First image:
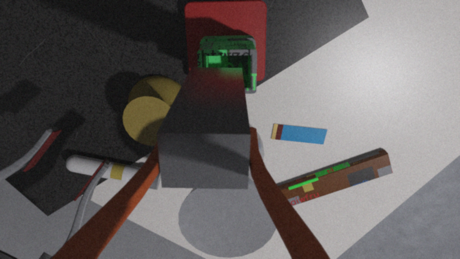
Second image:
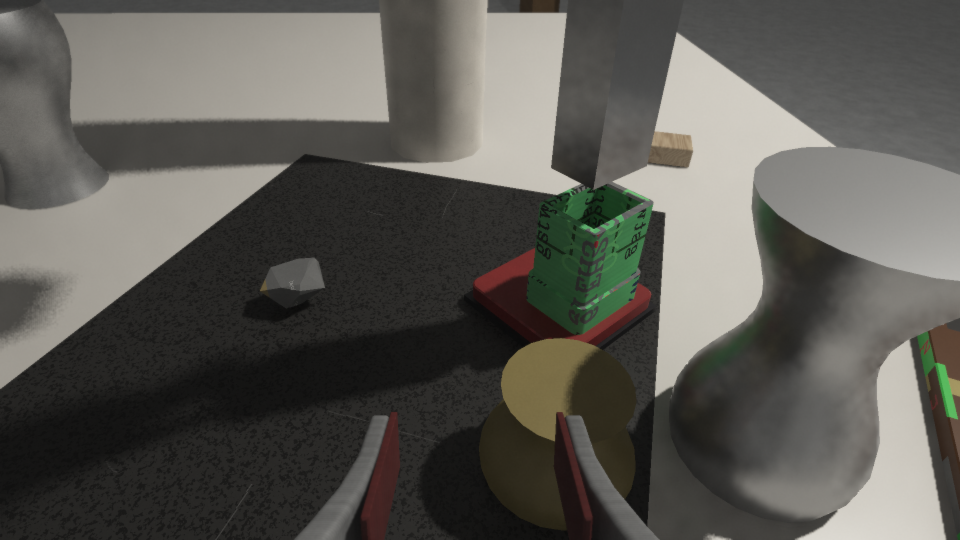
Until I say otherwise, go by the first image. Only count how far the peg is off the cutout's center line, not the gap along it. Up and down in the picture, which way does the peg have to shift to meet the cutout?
Up
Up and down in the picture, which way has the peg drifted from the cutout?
Down
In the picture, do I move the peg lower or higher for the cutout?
Move it higher in the picture.
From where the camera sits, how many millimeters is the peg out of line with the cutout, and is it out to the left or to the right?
7.0 mm, to the left
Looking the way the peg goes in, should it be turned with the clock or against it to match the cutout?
Against it
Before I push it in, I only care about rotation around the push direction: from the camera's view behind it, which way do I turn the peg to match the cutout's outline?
Counterclockwise
